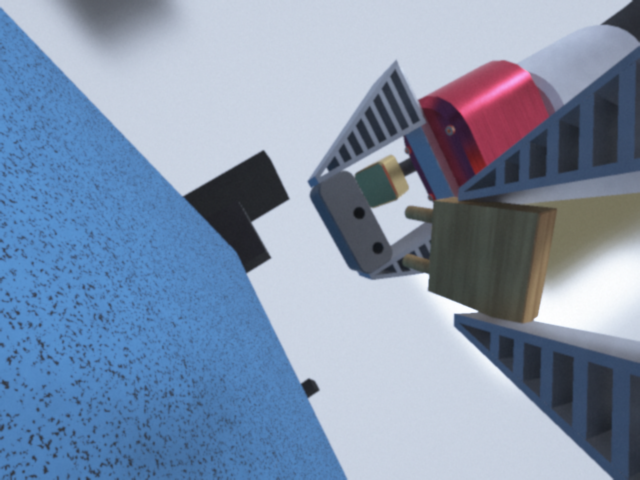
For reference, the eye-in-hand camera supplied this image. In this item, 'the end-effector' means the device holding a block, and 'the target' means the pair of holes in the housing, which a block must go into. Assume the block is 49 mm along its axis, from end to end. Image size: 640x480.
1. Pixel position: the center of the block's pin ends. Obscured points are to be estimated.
(407, 236)

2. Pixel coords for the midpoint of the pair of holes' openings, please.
(368, 230)

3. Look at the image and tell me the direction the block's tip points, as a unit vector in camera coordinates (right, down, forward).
[-0.56, -0.21, 0.80]

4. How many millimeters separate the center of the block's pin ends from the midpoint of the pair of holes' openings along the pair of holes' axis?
31.3 mm

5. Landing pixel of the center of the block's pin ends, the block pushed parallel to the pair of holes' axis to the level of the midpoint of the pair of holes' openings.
(372, 237)

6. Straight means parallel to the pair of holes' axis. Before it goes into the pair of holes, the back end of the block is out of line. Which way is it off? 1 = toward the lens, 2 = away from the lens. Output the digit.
2

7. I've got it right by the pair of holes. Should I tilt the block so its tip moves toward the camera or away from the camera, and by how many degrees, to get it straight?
Tip away from the camera, 17°

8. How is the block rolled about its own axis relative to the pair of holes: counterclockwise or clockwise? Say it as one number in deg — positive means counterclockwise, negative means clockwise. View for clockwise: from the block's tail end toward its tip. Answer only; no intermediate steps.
-22

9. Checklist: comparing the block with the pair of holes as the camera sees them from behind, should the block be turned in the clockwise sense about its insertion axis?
No

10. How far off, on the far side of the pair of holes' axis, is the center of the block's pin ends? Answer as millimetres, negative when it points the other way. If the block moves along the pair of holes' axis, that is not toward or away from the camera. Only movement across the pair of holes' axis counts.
1.9

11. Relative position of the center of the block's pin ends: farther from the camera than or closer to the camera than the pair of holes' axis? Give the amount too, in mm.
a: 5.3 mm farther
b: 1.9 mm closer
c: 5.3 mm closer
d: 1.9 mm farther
d

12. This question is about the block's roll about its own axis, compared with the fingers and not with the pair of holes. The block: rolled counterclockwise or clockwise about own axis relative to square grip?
Counterclockwise

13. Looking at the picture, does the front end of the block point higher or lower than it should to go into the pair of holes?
higher

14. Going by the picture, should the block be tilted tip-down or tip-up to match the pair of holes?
tip-down

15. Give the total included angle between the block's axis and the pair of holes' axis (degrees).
21°

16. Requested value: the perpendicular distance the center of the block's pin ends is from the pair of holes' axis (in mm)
3.7 mm
